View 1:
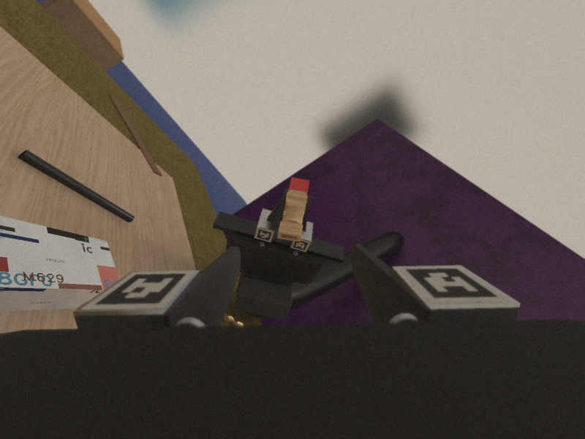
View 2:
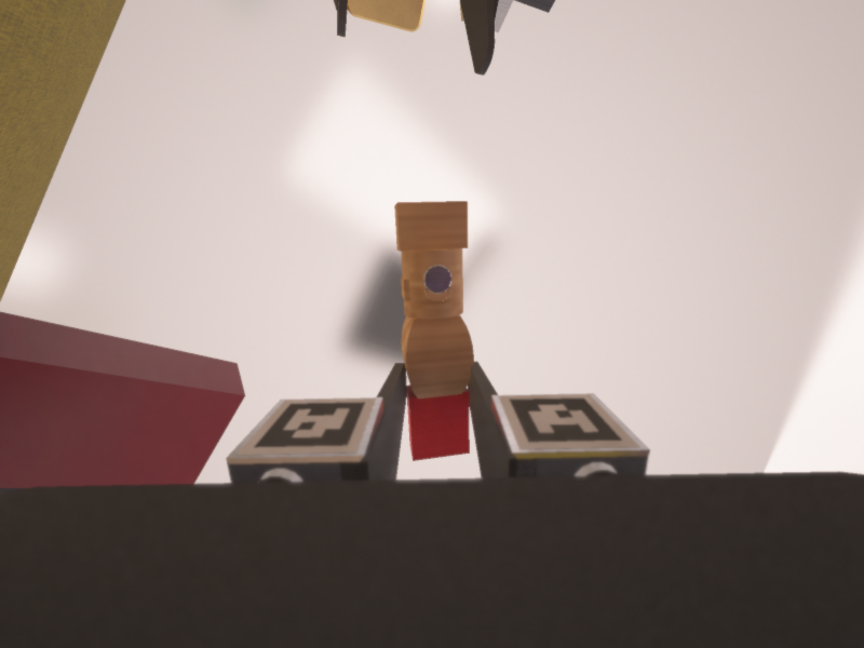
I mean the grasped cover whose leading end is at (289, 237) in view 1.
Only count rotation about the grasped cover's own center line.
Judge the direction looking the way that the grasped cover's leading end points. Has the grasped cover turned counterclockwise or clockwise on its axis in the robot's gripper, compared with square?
clockwise
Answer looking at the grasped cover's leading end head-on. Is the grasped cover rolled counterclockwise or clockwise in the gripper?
counterclockwise
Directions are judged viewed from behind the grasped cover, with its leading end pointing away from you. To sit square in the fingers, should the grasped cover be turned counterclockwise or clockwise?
counterclockwise
